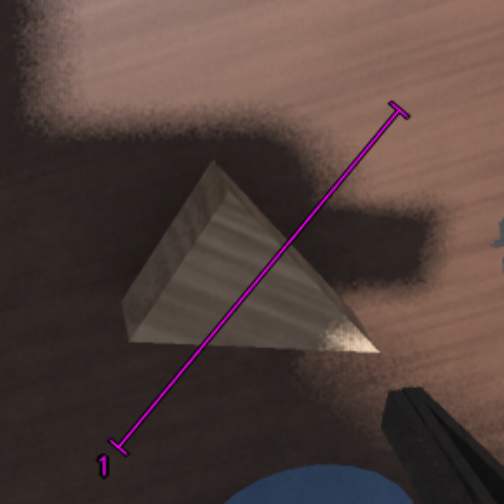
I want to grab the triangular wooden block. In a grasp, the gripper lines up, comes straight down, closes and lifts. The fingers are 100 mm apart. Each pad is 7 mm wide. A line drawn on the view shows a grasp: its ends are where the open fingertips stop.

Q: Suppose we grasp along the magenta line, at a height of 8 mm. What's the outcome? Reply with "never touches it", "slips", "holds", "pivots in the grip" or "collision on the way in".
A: holds
